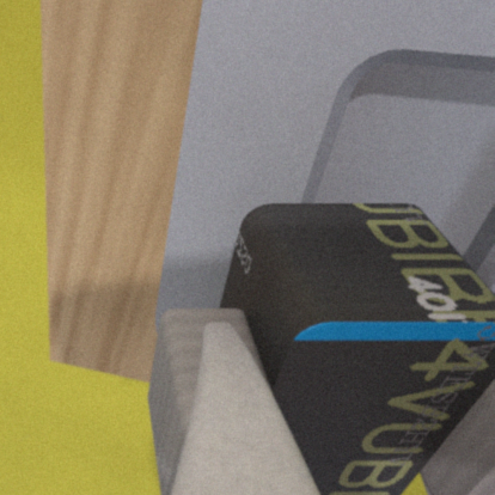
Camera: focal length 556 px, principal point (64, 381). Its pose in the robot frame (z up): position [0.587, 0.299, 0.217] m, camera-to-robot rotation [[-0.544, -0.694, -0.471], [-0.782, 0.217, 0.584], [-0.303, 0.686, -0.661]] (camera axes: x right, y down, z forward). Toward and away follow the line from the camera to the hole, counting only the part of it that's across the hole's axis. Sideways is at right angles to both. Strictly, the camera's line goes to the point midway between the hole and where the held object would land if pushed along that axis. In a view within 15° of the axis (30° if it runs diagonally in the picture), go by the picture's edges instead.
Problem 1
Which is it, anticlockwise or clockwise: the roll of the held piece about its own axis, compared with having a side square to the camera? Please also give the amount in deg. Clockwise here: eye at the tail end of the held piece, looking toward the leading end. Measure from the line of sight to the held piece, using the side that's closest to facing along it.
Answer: Clockwise, 33°
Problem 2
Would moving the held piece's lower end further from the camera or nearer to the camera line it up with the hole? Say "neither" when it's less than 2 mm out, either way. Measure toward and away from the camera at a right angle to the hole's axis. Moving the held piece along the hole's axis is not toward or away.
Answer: Nearer
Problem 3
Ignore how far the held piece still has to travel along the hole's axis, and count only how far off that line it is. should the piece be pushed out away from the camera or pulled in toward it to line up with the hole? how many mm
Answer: pulled in toward the camera, 8.0 mm
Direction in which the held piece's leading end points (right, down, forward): [0.00, -0.72, 0.69]
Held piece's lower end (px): (294, 318)
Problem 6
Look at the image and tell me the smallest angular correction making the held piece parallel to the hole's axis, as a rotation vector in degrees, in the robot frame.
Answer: [-14, 10, 0]
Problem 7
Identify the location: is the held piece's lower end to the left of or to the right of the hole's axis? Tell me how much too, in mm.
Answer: Left, 14.9 mm
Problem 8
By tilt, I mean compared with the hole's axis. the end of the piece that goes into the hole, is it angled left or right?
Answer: left
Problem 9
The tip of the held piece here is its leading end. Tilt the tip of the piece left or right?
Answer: Right
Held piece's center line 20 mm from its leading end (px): (339, 419)
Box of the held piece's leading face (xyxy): [195, 203, 432, 401]
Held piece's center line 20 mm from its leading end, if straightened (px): (289, 413)
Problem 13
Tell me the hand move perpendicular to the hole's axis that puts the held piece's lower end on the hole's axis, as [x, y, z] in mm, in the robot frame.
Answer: [4.4, -16.4, 0.0]
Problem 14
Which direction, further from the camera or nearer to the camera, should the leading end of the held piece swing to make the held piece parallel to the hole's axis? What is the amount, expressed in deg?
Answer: Further, 7°
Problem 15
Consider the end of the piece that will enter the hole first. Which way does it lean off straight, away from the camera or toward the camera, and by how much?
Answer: Toward the camera, 7°
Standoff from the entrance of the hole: 7.9 mm
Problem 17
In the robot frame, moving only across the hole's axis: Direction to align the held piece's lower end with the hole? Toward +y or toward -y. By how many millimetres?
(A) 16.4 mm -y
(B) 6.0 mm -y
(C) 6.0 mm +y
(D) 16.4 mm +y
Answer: A
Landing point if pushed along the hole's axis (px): (295, 288)
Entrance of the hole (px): (404, 227)
